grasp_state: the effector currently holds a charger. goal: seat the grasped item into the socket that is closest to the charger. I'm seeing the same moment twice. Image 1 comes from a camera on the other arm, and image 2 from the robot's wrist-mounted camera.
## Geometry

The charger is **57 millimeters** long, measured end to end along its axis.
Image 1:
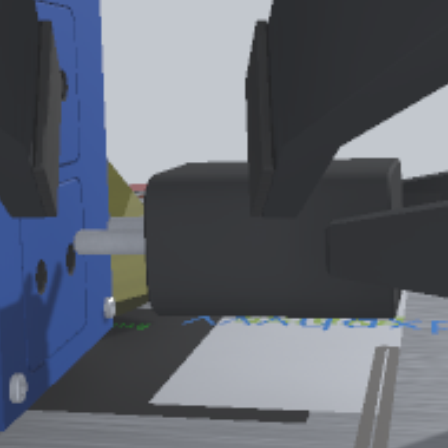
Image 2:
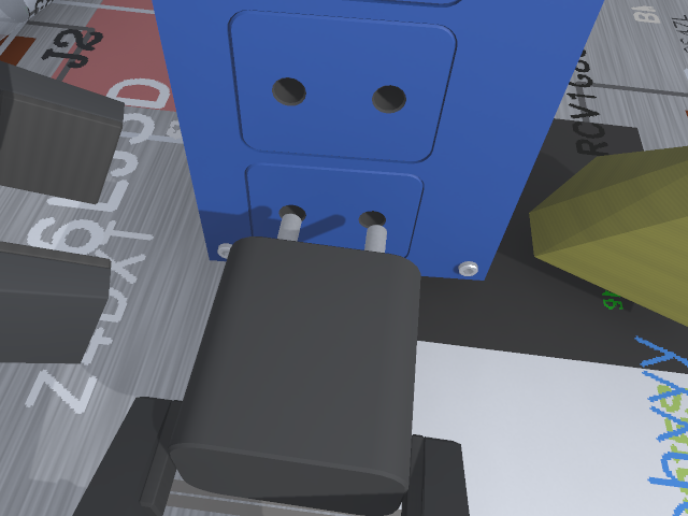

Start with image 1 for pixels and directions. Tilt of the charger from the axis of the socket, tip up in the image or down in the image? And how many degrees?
0°
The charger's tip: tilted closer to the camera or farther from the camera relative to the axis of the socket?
Farther
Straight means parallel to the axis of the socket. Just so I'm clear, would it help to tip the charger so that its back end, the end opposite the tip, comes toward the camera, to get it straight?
No
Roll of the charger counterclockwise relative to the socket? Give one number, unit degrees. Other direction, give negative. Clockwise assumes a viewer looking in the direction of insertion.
0
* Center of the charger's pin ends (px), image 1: (94, 234)
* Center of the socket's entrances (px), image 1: (56, 267)
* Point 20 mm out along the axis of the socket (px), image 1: (158, 267)
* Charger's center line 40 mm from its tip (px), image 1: (303, 233)
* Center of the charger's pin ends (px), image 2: (334, 224)
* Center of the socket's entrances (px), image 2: (332, 217)
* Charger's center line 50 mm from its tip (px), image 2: (294, 444)
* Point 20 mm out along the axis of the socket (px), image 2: (326, 286)
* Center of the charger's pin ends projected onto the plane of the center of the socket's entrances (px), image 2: (336, 199)
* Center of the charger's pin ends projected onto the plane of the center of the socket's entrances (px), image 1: (56, 234)
